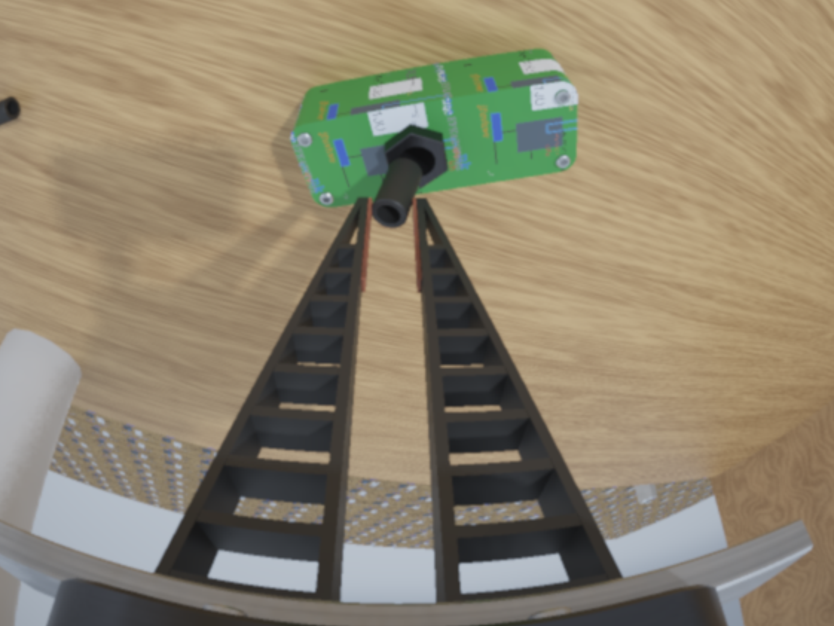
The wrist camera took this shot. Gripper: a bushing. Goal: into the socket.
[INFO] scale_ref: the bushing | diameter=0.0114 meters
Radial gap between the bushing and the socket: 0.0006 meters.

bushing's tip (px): [405, 172]
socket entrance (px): [416, 162]
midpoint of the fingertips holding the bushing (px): [392, 203]
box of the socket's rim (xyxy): [398, 146, 435, 177]
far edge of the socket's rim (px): [417, 177]
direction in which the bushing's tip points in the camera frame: [0.25, -0.61, 0.75]
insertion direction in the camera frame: [0.00, -0.63, 0.78]
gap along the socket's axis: 4 mm
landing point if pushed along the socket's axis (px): [405, 166]
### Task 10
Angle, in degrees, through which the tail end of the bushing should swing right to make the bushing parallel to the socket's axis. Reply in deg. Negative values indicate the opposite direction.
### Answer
14
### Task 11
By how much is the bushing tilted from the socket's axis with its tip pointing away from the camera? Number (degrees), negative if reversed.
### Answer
1
